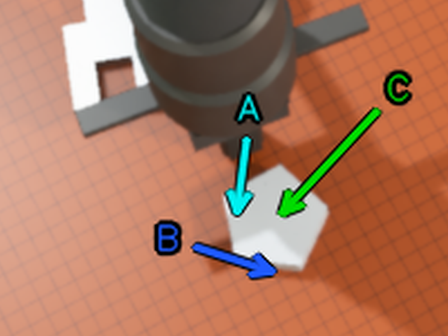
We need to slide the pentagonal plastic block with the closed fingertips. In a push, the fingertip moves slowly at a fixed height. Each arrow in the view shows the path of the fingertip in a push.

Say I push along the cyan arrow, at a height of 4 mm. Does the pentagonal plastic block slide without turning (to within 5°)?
No.
